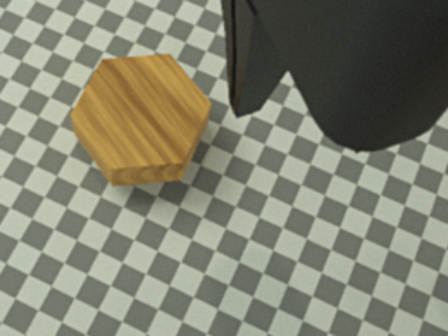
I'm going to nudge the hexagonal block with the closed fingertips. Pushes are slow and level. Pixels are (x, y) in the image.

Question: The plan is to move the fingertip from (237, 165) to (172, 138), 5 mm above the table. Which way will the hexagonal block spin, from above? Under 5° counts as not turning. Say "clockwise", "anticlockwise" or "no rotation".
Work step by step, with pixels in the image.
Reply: In the image, it goes mostly left.
The center of mass is at (141, 119). Projected to the push's height, it's at (141, 125).
The push's line passes through the center of mass.
Pushing left, through the center of mass, slides it with almost no turn.
Answer: no rotation
